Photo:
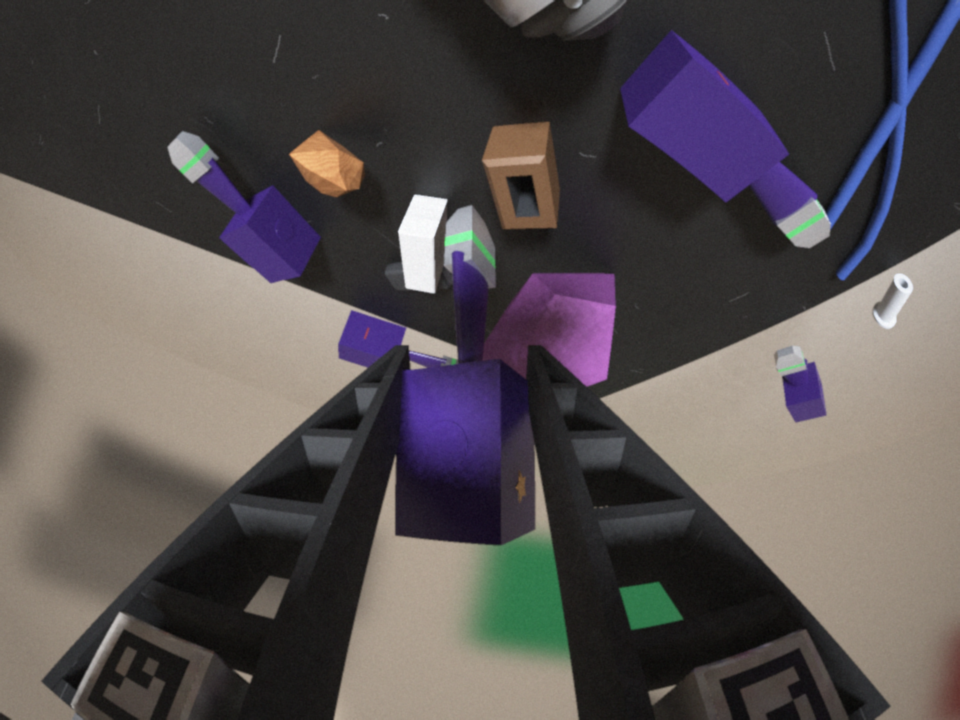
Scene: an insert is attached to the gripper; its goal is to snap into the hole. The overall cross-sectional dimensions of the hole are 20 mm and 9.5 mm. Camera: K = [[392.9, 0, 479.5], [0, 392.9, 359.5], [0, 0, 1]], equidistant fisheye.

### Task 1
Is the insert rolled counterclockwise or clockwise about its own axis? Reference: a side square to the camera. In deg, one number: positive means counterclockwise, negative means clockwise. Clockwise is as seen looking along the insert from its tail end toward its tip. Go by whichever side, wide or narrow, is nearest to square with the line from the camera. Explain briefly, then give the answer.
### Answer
Across its tip, its midline runs from x=465, y=218 to x=478, y=214
Square to the camera, that would run from x=464, y=216 to x=479, y=216
So it's rolled about 25° counterclockwise
Answer: 25
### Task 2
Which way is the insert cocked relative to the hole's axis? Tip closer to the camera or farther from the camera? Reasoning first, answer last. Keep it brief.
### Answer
If it were straight, the insert would be seen about 44° from end-on
It's seen about 52° from end-on
Its tail end leans 52 - 44 = 8° farther from the camera, so its tip points closer to the camera
Answer: closer
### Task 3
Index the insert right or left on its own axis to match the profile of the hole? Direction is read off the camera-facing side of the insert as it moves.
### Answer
right
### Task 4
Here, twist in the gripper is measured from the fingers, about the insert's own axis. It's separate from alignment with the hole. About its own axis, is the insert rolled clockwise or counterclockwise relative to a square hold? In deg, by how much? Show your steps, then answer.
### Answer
Across its tip, its midline runs from x=465, y=218 to x=478, y=214
Square in the fingers, that would run from x=464, y=216 to x=479, y=216
So it's rolled about 23° counterclockwise
Answer: counterclockwise, 23°
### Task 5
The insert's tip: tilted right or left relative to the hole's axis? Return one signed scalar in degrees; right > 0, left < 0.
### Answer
-11
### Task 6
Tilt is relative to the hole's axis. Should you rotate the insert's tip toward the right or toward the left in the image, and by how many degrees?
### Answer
Toward the right, 11°
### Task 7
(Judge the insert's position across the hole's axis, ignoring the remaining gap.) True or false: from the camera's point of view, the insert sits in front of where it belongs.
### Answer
False
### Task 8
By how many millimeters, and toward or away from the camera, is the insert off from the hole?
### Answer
4.6 mm away from the camera.
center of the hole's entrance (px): x=523, y=197
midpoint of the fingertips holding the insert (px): x=468, y=370
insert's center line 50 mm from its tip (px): x=470, y=349
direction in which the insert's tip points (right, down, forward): [0.00, -0.96, 0.30]
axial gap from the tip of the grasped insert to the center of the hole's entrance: 11.7 mm
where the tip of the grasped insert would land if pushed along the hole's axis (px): x=477, y=195
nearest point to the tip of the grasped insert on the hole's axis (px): x=519, y=217
